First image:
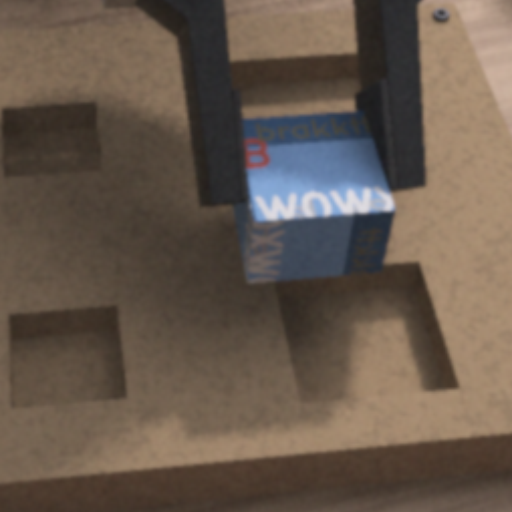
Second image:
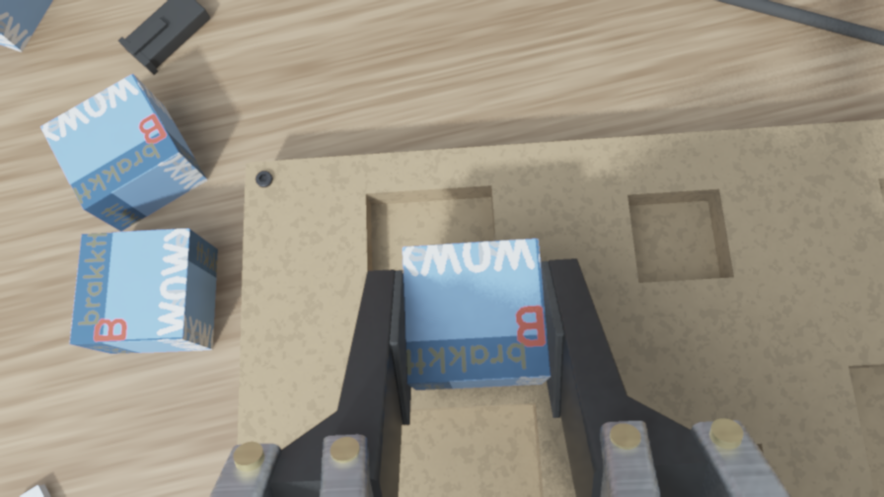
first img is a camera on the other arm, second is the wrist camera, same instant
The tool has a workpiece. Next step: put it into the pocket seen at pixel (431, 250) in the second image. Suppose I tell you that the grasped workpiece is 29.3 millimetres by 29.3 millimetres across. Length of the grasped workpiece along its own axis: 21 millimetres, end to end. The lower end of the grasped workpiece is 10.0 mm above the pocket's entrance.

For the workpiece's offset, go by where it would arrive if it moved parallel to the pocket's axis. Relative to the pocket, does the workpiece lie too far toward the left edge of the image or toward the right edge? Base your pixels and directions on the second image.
It lies too far toward the right edge.
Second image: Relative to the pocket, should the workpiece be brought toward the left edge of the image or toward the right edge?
It should be brought toward the left edge.
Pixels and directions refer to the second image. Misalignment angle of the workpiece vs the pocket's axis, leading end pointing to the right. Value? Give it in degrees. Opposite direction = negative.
0
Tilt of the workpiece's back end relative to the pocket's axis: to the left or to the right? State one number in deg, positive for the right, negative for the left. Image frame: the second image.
0
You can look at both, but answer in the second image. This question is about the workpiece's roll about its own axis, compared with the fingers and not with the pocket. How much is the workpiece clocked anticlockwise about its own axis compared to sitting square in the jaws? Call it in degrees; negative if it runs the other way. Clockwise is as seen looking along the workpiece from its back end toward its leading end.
0
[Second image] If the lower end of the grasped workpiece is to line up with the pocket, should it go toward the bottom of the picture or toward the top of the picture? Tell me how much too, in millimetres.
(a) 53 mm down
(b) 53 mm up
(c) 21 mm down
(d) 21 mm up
d
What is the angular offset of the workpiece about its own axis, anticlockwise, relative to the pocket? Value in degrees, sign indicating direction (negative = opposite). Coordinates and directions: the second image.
0
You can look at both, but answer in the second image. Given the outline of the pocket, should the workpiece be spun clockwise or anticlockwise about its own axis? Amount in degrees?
0°
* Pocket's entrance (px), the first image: [362, 329]
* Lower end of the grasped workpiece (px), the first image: [302, 225]
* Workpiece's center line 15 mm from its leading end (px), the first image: [308, 180]
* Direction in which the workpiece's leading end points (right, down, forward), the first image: [-0.02, 0.70, 0.72]
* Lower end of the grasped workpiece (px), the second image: [474, 325]
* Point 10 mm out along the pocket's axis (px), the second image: [428, 239]
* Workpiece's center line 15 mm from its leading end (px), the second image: [474, 314]
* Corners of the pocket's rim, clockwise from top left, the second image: [365, 193], [491, 185], [500, 310], [368, 318]
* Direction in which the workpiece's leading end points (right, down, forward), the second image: [0.06, 0.26, 0.96]
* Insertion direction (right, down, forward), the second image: [0.06, 0.26, 0.96]
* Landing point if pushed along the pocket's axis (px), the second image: [474, 331]
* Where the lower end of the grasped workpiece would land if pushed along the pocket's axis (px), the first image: [298, 253]
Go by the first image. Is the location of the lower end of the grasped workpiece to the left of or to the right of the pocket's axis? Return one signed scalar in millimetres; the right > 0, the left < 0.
-17
